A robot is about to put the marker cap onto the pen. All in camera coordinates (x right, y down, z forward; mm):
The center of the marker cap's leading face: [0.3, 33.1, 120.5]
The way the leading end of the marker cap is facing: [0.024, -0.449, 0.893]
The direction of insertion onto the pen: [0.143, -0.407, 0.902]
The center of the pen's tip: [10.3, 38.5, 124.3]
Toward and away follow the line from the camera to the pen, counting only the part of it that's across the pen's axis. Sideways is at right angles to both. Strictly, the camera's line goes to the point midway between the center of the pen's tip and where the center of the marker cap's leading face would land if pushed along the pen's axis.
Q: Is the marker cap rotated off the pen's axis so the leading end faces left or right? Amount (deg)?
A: 7 degrees left

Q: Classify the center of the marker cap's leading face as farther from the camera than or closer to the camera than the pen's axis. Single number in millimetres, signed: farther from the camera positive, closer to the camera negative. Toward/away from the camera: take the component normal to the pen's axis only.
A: -5.4

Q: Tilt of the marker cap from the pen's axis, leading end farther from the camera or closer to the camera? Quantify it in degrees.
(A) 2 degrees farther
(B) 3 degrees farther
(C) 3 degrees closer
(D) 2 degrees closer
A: D

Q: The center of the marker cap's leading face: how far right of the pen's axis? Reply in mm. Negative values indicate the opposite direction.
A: -10.4
